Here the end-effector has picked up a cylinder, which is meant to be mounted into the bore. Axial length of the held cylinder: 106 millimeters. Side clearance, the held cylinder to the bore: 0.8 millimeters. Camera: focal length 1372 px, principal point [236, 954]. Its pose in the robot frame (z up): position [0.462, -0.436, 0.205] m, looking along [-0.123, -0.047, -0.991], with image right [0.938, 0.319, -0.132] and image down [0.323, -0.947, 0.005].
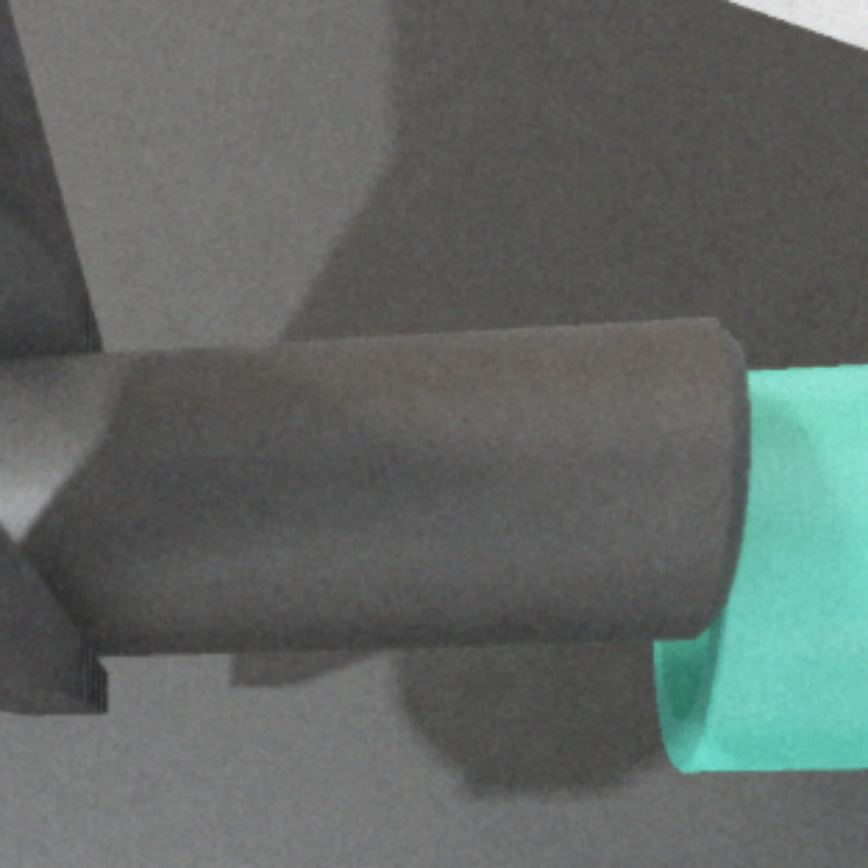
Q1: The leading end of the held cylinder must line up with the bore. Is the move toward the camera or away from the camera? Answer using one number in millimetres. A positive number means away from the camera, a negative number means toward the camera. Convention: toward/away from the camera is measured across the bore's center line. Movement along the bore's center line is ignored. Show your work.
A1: Tip at [719, 483], bore at [685, 580]
Gap along the axis ≈ 0.2 mm
Pushed straight in, it lands at [721, 483]
Its miss has a component of 30.7 px toward the camera
Scale that way ≈ 1.83 px/mm
Offset = 30.7 / 1.83 = 16.8 mm
Final answer: 16.8
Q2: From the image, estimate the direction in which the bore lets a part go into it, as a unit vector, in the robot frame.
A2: [0.95, 0.32, 0.00]
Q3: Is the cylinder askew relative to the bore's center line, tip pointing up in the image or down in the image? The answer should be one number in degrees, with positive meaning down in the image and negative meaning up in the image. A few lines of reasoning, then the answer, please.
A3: Tip at [719, 483]
50 mm back along its center line: [226, 504]
If it were straight, that would be at [226, 504]
The difference has a component of 0.0 px up in the image
At about 9.99 px/mm, that's 0.0 / 9.99 = 0.0 mm
Its back end leans asin(0.0 / 50) = 0° that way
Final answer: 0
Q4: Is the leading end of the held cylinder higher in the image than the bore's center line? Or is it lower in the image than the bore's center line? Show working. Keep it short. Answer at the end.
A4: Tip at [719, 483], bore at [685, 580]
Gap along the axis ≈ 0.2 mm
Pushed straight in, it lands at [721, 483]
Its miss has a component of 95.5 px up in the image
Scale that way ≈ 9.75 px/mm
Offset = 95.5 / 9.75 = 9.8 mm
Final answer: higher
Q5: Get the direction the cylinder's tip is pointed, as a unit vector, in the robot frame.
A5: [0.95, 0.32, 0.00]
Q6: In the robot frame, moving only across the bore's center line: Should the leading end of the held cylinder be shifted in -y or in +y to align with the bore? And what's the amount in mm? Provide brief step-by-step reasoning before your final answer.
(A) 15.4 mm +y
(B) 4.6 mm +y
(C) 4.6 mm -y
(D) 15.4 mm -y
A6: Move down in the image ≈ 9.8 mm, along [0.31, -0.91, -0.28]
Move away from the camera ≈ 16.8 mm, along [-0.09, 0.26, -0.96]
y: 9.8 × -0.91 + 16.8 × 0.26 = -4.6 mm
Final answer: C
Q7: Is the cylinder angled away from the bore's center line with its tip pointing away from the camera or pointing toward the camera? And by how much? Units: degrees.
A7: 0°
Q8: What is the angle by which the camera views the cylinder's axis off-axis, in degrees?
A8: 79°
